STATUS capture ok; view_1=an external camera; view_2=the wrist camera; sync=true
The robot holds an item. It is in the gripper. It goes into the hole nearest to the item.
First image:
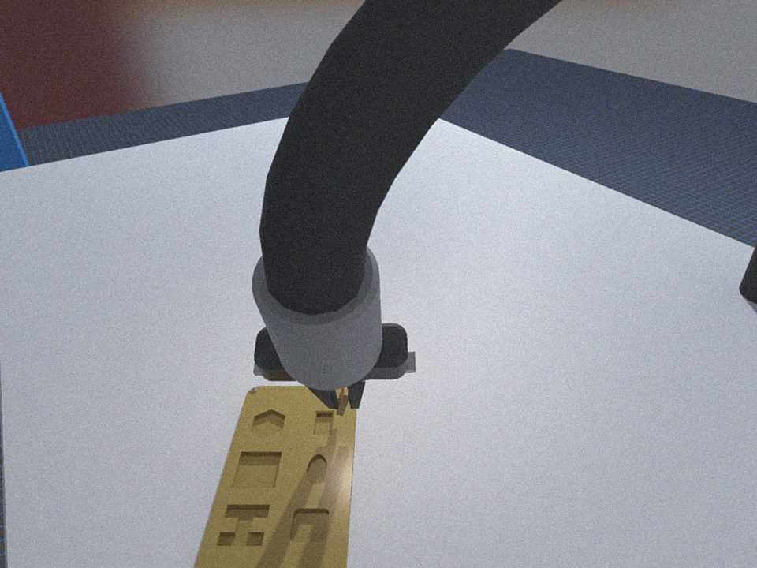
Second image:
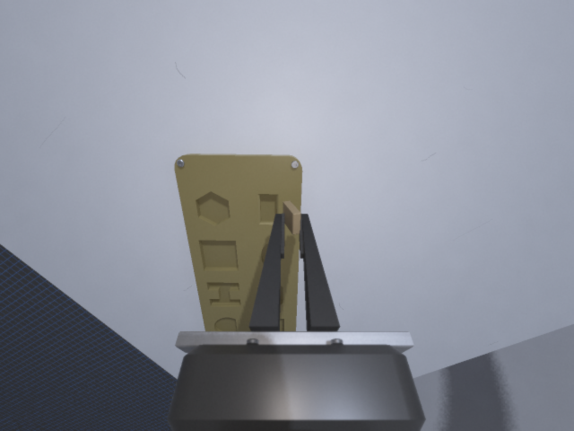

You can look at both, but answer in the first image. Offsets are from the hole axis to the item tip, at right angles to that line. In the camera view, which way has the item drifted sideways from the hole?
To the right
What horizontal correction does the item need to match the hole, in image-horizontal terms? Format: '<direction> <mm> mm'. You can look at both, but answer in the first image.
left 13.8 mm
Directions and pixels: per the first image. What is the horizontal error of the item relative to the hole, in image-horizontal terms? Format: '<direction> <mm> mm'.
right 13.8 mm
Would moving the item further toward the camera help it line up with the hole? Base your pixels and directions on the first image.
Yes
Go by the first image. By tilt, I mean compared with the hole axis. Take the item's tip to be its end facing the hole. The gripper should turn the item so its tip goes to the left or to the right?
So the tip goes to the right.
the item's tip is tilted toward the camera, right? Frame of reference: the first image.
no
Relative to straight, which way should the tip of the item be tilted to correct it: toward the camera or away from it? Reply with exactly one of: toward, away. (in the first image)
toward
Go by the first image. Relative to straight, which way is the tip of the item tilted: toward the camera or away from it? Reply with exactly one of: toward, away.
away
